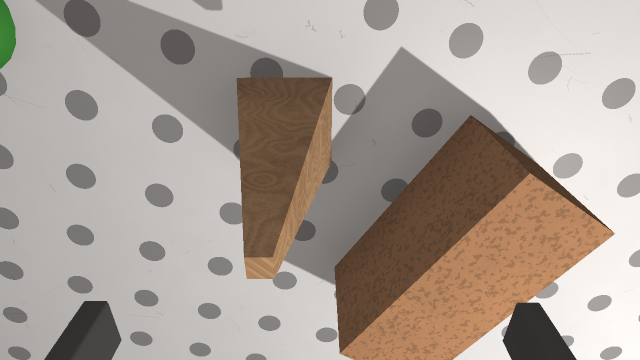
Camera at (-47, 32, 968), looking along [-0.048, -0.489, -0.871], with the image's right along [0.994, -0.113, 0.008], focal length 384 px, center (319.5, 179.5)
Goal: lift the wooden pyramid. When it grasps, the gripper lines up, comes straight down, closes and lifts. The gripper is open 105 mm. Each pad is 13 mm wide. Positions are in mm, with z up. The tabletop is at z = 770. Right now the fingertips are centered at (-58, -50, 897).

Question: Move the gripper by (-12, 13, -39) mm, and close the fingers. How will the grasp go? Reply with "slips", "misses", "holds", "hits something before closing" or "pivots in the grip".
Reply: holds

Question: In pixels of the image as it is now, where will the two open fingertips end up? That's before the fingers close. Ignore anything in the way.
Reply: (119, 205) and (427, 207)
